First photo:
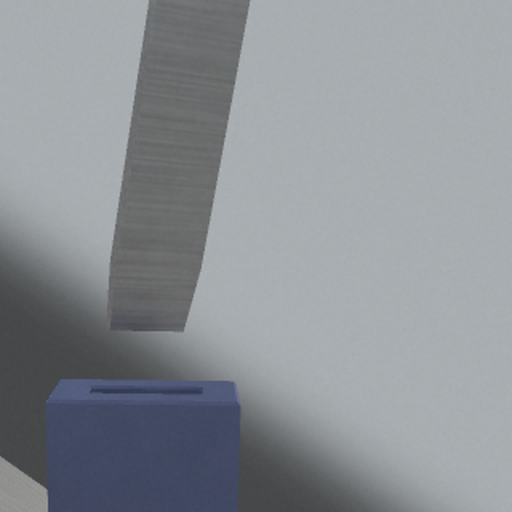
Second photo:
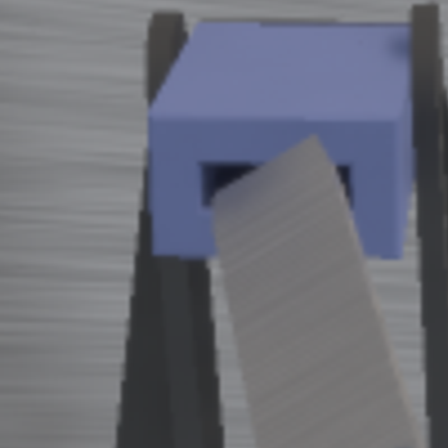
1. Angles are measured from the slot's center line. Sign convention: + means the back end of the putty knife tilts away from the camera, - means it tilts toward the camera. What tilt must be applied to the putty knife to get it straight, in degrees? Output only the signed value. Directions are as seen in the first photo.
+7

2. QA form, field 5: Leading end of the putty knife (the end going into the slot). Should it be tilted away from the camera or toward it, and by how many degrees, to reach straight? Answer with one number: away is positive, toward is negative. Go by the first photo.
-7°

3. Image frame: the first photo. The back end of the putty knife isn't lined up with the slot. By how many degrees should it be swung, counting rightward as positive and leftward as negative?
-9°

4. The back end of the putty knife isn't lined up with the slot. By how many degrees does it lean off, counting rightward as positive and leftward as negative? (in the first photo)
+9°

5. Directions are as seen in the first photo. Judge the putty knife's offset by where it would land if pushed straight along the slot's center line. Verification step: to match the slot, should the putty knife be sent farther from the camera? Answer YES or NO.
NO

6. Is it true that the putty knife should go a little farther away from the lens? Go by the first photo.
No
